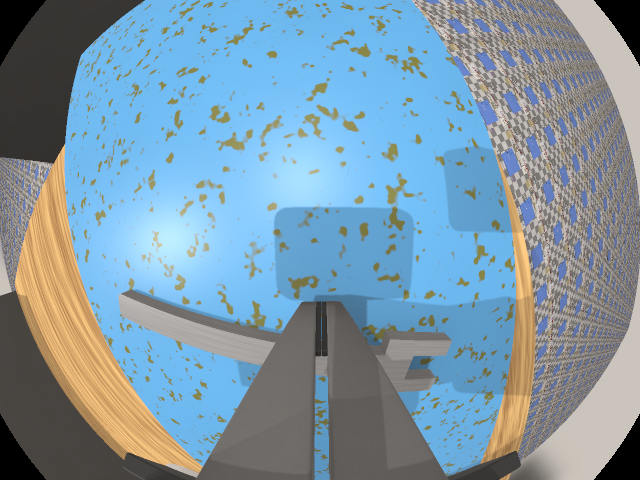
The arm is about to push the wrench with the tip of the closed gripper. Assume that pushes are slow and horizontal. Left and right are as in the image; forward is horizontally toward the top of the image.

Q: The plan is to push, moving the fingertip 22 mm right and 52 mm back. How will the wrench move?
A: It slides, and turns clockwise by about 15° (seen from above).
